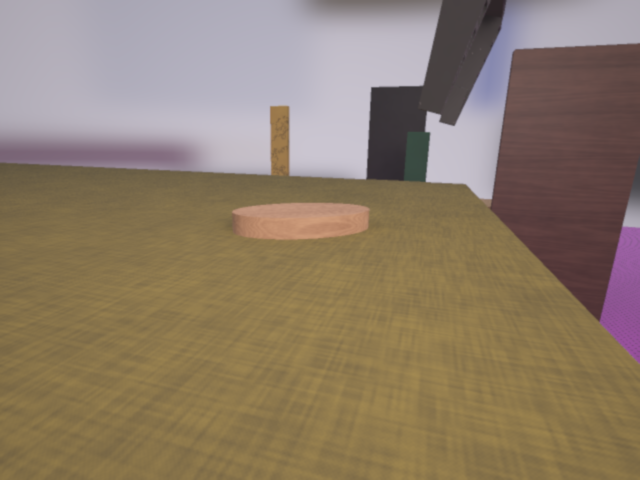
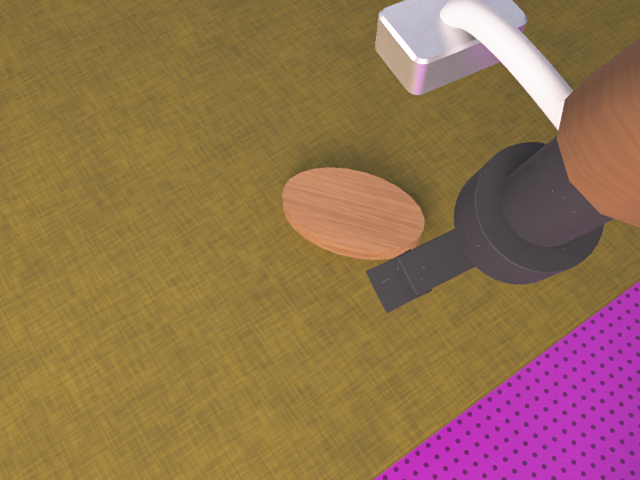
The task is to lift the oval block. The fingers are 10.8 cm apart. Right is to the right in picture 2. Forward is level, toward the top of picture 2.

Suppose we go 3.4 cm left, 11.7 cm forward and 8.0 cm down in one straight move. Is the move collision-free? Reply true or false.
false
